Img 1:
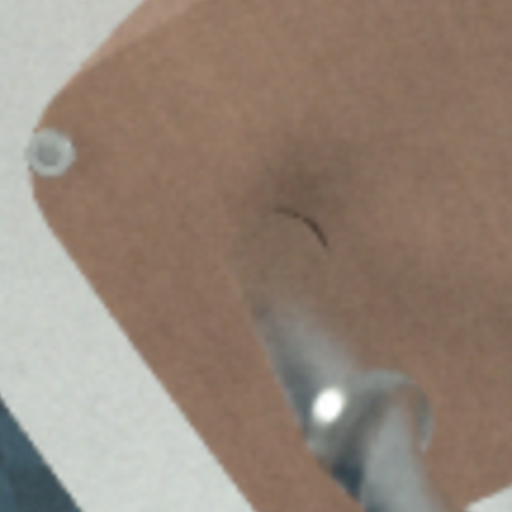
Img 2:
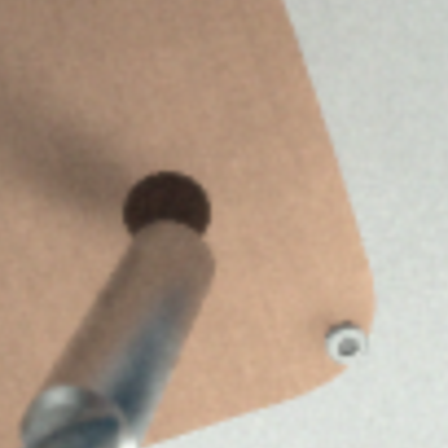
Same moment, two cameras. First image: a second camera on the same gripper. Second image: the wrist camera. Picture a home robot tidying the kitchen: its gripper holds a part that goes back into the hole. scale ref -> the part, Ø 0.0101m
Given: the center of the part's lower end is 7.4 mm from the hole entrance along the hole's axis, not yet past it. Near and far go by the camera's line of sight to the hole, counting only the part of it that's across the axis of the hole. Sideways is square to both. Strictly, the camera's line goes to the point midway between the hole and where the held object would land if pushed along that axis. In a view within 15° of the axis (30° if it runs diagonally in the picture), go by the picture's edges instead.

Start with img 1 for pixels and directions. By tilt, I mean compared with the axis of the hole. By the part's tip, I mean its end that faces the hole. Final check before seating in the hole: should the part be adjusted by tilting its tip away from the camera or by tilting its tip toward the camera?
It should be adjusted by tilting its tip 7° toward the camera.
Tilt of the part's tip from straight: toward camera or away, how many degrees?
Away, 7°
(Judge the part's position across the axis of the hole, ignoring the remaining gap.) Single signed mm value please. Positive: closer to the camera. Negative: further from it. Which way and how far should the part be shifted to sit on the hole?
-2.8
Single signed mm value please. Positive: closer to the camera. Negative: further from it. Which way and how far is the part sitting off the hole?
2.8
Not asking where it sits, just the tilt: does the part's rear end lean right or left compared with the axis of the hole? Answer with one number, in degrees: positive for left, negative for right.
-16
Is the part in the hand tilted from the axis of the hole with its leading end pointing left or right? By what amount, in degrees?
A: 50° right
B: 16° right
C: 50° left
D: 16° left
D
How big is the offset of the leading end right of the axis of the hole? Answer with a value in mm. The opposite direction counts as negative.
-1.0
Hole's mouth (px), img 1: (282, 255)
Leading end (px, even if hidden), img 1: (272, 256)
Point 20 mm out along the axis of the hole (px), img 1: (263, 335)
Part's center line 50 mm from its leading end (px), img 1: (405, 488)
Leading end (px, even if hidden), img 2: (171, 261)
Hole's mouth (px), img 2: (167, 213)
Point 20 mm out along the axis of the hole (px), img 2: (187, 282)
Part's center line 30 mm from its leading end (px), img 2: (107, 383)
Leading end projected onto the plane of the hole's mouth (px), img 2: (165, 236)
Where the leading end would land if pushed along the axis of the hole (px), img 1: (279, 230)
